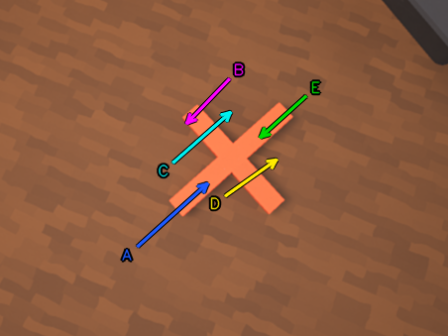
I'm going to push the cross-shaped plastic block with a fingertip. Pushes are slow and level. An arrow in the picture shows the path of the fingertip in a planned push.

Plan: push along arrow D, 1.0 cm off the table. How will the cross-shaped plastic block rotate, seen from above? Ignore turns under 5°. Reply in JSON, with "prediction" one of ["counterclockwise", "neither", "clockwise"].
{"prediction": "counterclockwise"}
